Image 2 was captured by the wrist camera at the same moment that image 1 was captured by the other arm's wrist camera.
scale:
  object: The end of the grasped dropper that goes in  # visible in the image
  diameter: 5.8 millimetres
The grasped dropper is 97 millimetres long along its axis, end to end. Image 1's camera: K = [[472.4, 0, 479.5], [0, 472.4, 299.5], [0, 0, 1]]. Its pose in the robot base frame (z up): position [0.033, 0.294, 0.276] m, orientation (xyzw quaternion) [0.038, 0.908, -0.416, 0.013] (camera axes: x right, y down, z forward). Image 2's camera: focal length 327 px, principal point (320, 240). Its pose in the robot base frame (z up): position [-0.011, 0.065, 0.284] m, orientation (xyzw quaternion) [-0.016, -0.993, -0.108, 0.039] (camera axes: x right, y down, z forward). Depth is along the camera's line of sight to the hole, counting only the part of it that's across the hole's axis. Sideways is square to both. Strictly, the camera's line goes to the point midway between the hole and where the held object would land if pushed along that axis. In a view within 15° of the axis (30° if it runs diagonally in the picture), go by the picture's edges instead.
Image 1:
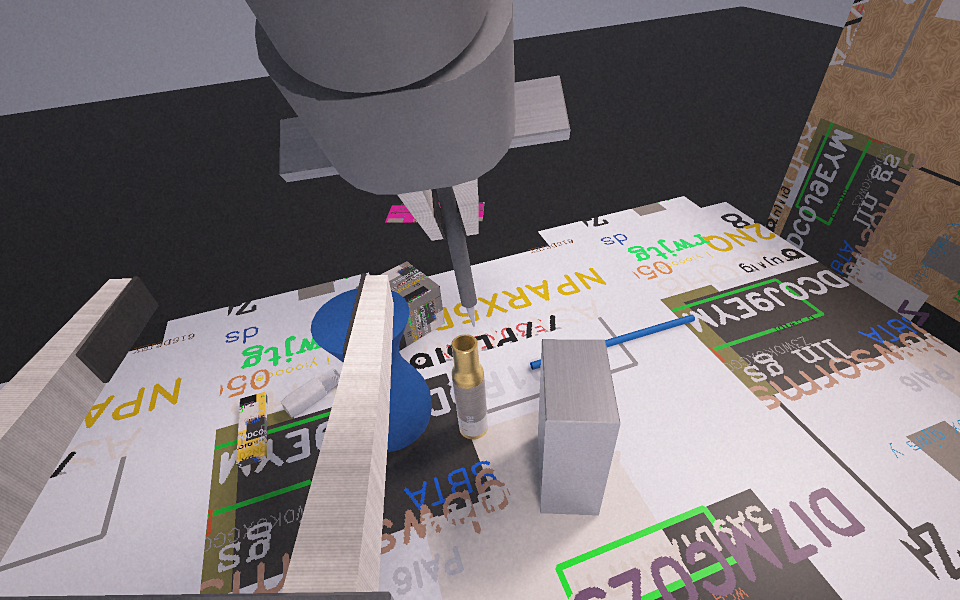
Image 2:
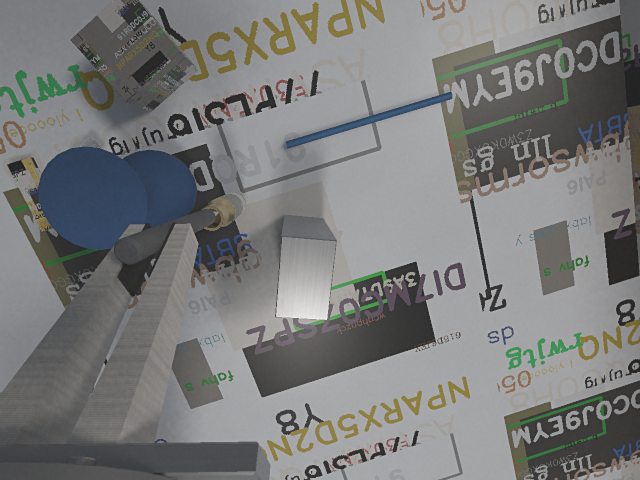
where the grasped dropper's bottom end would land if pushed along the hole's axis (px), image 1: (474, 336)
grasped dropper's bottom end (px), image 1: (474, 326)
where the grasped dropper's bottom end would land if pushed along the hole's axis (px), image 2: (220, 210)
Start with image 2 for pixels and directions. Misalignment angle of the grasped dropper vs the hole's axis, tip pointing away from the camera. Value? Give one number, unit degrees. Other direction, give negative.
-4
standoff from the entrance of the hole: 8.9 mm
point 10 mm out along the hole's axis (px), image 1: (463, 331)
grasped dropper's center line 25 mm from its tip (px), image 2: (203, 218)
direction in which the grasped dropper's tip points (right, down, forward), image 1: [0.14, 0.75, 0.65]
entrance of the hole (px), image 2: (211, 218)
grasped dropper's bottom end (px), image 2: (217, 212)
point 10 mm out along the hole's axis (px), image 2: (207, 220)
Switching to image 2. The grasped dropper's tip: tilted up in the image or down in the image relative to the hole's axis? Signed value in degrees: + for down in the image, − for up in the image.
2
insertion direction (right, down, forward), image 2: [-0.08, -0.21, 0.97]
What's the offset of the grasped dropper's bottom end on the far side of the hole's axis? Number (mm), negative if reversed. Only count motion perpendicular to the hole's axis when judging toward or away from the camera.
-8.1
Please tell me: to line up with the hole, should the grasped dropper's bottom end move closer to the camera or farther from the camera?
farther
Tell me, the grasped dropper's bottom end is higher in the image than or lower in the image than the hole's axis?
higher
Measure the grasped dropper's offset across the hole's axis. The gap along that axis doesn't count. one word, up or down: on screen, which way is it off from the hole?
up
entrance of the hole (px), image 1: (464, 343)
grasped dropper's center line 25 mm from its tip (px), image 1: (467, 294)
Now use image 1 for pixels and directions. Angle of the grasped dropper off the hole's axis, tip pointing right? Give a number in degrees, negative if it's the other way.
5
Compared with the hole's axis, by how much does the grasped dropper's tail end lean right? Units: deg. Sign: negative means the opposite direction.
-5
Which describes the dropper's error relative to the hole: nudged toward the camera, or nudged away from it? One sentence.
It's nudged away from the camera.
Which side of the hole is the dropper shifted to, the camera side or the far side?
The far side, 4.6 mm.
